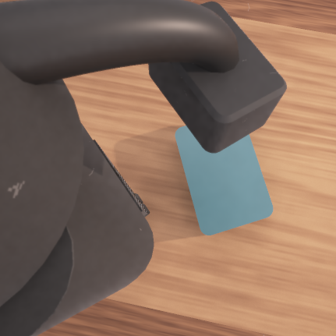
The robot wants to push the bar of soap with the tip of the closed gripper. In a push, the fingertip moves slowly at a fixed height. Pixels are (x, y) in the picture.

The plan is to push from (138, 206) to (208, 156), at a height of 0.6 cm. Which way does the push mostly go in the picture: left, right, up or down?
right

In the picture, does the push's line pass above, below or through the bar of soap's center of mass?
Above it

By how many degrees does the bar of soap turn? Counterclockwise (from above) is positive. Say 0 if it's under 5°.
-21
